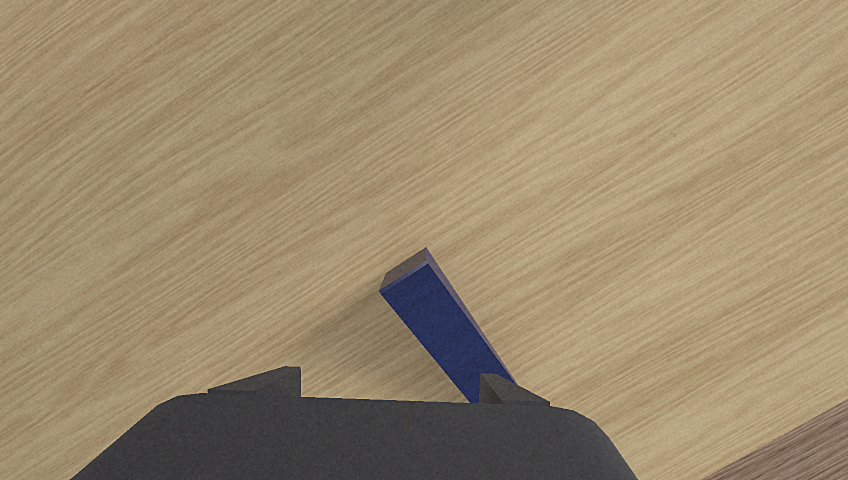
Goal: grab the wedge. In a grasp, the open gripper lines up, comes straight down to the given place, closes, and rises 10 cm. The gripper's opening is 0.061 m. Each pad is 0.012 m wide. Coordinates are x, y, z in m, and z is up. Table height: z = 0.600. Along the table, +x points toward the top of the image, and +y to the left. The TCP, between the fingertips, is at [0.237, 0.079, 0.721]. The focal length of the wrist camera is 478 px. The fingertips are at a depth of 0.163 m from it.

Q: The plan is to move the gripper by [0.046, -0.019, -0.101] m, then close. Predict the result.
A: The fingers miss it, and close on air.

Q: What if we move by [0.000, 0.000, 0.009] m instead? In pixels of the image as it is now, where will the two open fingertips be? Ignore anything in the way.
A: [293, 394] and [482, 401]

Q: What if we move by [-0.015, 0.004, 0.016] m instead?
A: [275, 449] and [469, 457]
